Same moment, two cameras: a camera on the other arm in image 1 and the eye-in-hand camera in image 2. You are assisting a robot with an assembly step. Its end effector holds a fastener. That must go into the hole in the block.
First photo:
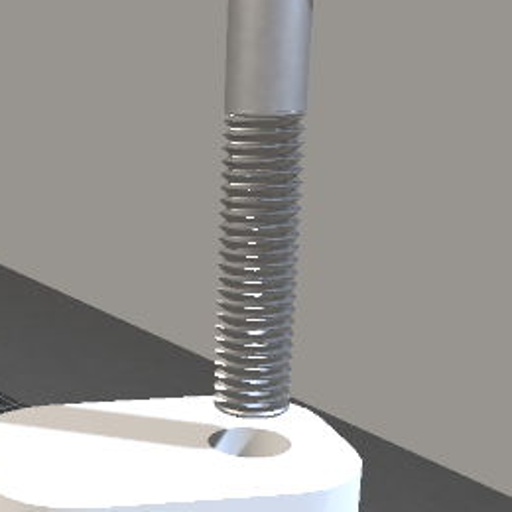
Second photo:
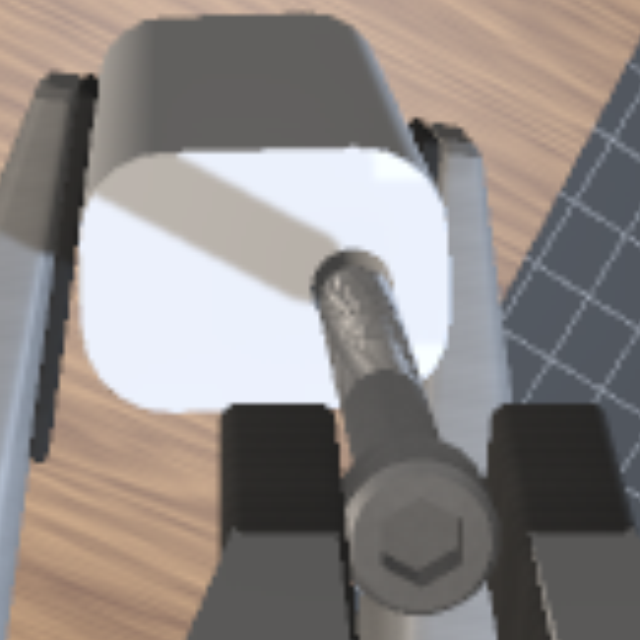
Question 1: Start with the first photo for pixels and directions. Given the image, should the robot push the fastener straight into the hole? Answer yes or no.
Yes. It's lined up and straight, so push it straight in.
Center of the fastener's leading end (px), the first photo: [251, 406]
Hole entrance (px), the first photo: [249, 442]
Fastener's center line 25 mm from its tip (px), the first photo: [266, 75]
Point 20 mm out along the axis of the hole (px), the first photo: [261, 187]
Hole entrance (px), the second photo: [352, 289]
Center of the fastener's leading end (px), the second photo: [355, 301]
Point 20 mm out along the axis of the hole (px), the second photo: [377, 382]
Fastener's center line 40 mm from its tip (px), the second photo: [416, 524]
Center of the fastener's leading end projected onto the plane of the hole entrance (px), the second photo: [352, 289]
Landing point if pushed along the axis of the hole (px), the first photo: [249, 442]
